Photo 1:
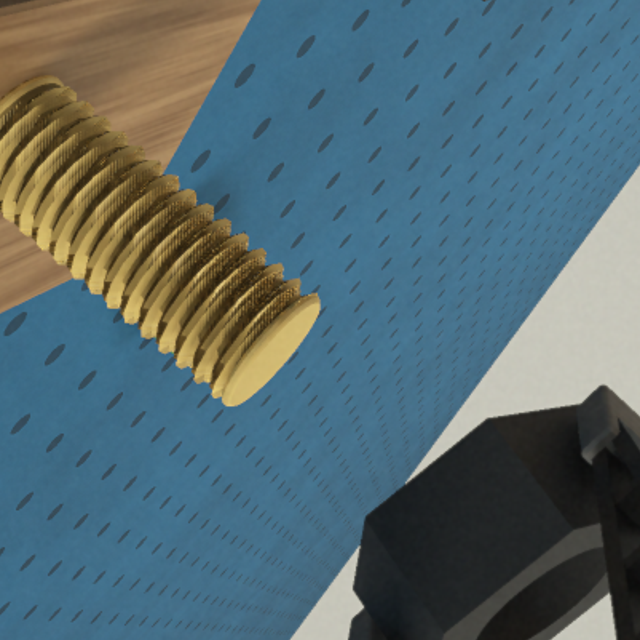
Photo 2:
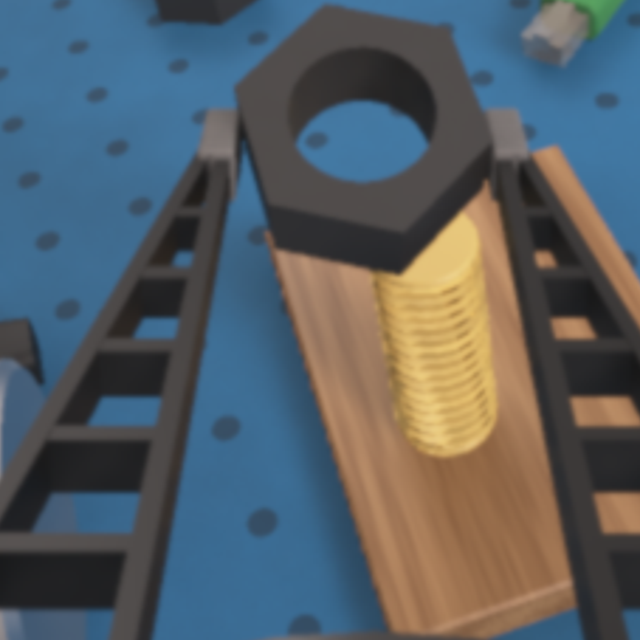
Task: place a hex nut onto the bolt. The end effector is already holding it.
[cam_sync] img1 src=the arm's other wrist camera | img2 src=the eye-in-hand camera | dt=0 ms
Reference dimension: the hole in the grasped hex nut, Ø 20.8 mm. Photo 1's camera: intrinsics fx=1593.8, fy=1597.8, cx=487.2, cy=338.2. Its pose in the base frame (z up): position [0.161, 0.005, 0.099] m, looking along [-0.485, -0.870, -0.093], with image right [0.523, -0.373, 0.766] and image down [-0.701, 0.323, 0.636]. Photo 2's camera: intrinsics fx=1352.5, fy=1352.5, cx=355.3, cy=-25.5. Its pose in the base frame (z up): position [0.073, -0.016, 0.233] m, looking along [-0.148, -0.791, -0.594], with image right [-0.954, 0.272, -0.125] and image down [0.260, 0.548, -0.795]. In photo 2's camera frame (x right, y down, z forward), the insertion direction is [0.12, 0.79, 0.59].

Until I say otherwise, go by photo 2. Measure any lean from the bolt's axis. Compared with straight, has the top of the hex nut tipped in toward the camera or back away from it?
It has tipped 21 degrees in toward the camera.

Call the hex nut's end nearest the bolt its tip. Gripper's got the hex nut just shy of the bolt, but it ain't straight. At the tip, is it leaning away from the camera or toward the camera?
Away

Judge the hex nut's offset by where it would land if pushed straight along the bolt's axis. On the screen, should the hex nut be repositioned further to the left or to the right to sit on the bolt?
It should be repositioned further to the right.

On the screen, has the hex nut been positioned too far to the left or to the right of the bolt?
It has been positioned too far to the left.

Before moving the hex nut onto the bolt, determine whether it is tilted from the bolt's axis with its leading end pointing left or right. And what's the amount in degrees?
Left, 5 degrees

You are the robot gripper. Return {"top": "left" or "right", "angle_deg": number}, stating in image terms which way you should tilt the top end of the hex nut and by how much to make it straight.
{"top": "left", "angle_deg": 5}

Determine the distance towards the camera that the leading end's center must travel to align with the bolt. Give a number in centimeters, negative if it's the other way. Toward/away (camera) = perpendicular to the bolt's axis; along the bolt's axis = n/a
-1.25
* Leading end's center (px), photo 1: (465, 495)
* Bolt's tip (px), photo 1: (276, 354)
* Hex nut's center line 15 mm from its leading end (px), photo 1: (534, 589)
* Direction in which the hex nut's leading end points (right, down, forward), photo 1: [-0.56, -0.72, 0.40]
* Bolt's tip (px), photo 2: (422, 240)
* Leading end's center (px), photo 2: (361, 163)
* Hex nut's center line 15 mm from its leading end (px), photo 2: (362, 118)
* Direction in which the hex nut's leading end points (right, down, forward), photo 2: [0.00, 0.54, 0.84]
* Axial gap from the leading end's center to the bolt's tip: 3.25 cm
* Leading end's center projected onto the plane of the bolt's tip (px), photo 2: (386, 304)
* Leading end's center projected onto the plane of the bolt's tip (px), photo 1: (269, 329)
